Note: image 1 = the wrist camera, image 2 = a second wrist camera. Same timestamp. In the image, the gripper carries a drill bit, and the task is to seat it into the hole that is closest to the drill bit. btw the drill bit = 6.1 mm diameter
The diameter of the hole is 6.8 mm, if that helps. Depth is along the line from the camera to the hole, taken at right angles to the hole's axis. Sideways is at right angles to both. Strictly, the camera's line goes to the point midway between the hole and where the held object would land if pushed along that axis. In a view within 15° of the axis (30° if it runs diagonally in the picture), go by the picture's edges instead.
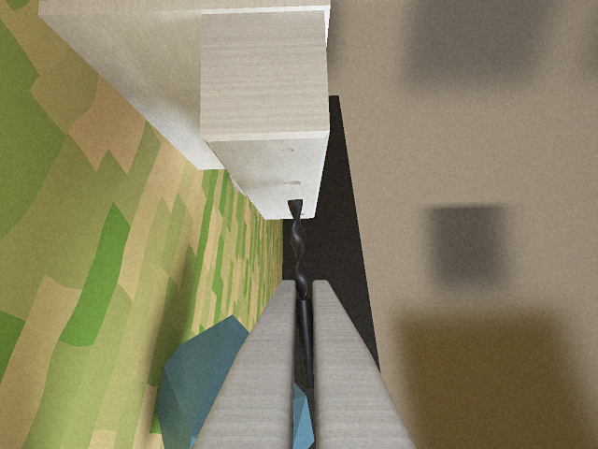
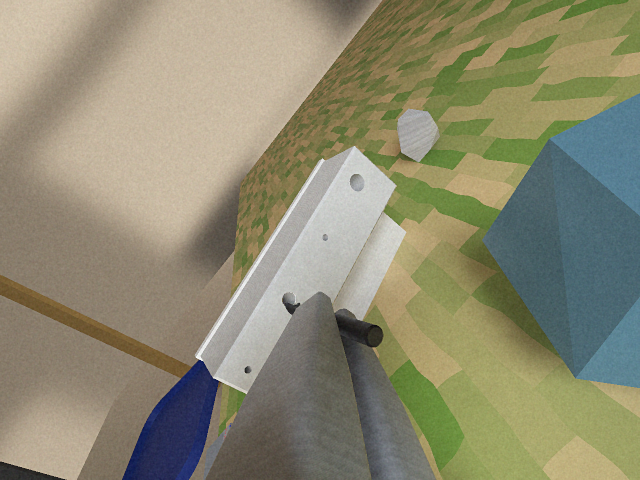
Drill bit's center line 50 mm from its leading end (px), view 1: [306, 332]
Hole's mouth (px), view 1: [292, 183]
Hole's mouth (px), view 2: [289, 299]
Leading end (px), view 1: [295, 200]
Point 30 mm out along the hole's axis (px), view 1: [294, 257]
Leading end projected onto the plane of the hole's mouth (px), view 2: [283, 304]
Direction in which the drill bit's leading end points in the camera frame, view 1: [-0.09, -0.98, 0.15]
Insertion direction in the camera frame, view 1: [-0.03, -0.99, 0.14]

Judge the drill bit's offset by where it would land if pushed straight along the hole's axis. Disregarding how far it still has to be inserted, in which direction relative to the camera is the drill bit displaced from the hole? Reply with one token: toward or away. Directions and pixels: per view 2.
toward

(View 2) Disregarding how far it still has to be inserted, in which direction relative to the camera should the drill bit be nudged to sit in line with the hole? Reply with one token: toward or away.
away
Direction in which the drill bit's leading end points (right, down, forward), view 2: [-0.42, 0.06, 0.91]

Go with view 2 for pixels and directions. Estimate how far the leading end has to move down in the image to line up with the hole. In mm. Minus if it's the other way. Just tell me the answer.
-3

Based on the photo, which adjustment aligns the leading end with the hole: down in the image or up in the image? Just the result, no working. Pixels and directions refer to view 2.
Up
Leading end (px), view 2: [290, 307]
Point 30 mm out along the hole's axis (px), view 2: [317, 307]

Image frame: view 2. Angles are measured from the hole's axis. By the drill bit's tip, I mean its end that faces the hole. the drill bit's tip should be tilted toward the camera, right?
yes
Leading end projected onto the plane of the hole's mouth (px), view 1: [294, 180]
